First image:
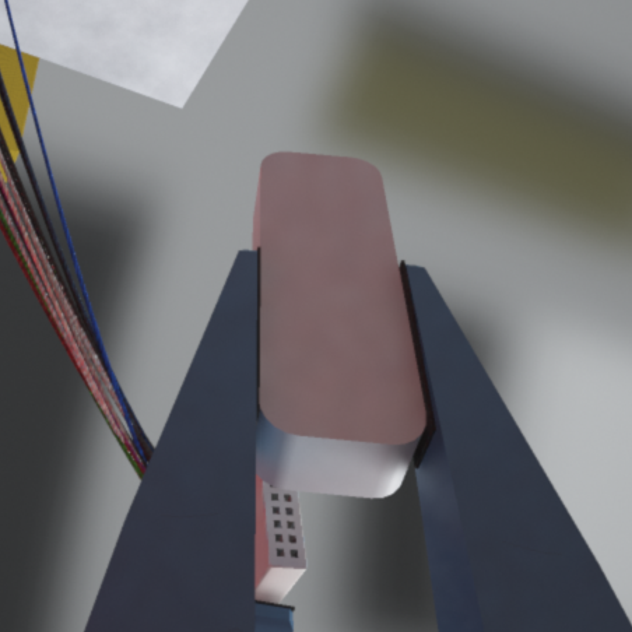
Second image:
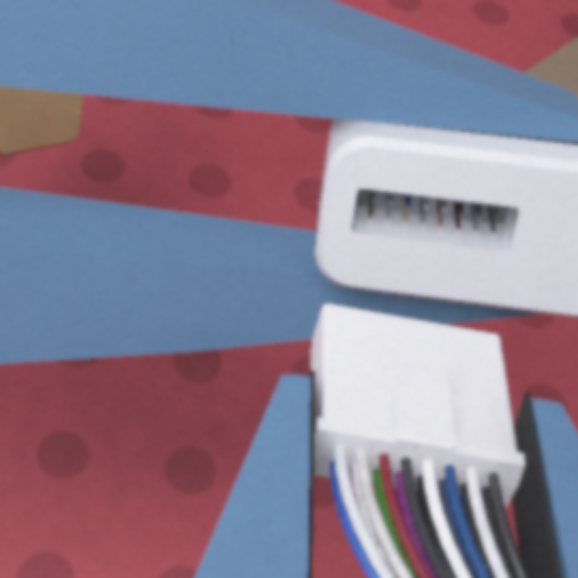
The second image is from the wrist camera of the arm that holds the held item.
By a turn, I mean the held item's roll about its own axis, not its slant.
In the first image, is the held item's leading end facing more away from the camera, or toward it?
Toward
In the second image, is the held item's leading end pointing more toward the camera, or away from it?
Away
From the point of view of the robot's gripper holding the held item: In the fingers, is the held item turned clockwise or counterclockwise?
Clockwise
